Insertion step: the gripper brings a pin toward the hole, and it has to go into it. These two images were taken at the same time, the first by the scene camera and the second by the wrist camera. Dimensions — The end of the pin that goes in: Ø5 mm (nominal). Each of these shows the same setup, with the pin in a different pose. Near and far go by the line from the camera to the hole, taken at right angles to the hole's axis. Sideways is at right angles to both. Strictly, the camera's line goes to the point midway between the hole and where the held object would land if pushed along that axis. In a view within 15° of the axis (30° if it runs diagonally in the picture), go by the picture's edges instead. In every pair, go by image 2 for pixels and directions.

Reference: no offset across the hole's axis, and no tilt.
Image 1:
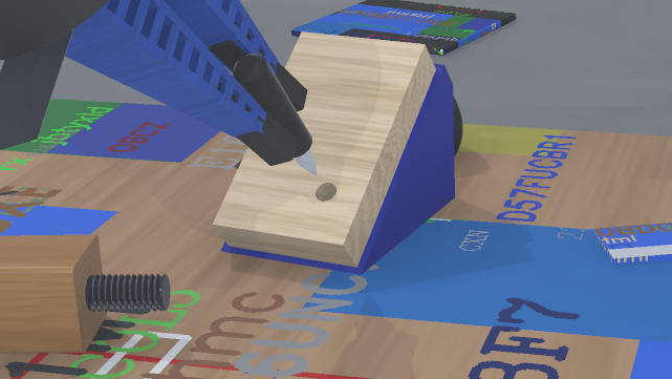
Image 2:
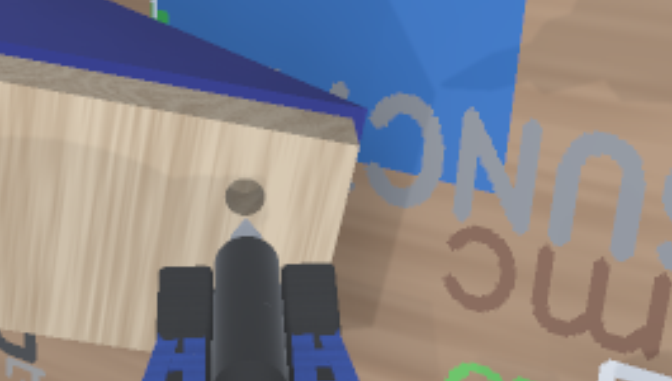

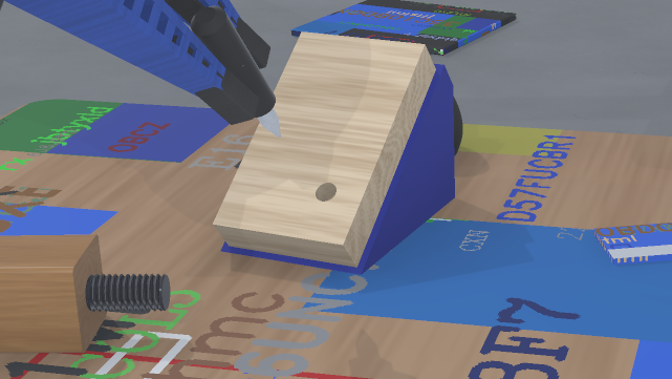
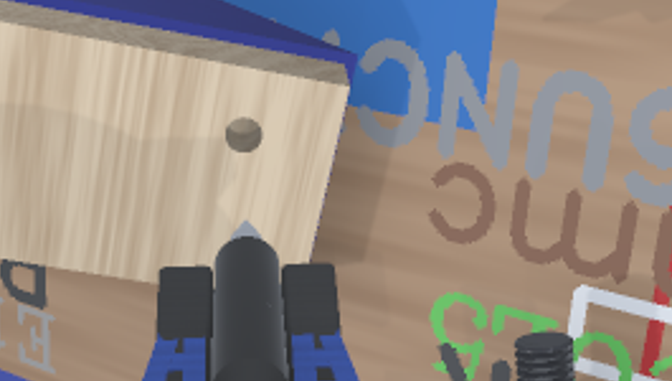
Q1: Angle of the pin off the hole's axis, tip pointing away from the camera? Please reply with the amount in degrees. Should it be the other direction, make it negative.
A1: 0

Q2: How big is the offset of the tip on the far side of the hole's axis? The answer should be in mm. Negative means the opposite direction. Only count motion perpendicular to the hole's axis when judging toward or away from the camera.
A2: 3.6

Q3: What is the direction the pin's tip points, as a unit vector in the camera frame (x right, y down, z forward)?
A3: [-0.04, -0.49, 0.87]

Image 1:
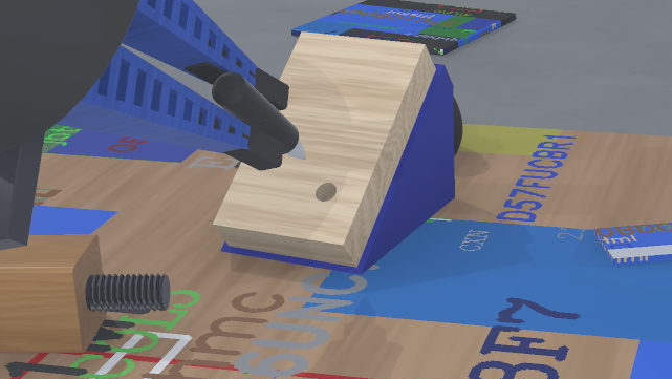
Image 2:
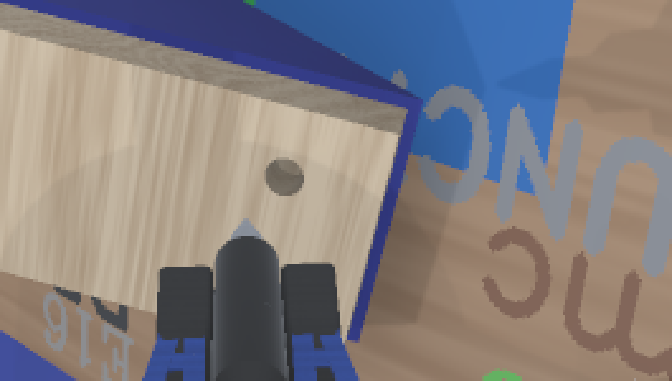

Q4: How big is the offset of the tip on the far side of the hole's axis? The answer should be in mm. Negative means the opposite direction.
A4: 4.2

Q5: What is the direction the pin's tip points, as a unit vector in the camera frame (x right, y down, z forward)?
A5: [-0.04, -0.50, 0.87]
